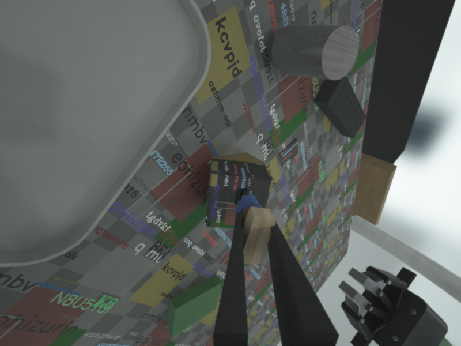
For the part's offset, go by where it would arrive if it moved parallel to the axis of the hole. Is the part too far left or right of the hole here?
right

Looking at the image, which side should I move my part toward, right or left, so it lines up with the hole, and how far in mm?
Left, 1.7 mm

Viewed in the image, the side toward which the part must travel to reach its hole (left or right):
Left

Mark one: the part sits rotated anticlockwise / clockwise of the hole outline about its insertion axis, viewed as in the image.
clockwise

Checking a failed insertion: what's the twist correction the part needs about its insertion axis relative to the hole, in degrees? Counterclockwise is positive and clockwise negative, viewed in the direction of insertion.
6°

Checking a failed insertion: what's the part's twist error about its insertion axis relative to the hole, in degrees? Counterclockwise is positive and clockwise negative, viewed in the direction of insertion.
-6°

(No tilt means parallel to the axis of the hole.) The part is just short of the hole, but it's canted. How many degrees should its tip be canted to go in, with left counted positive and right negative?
-4°

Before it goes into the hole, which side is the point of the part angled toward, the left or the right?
It's angled toward the left.
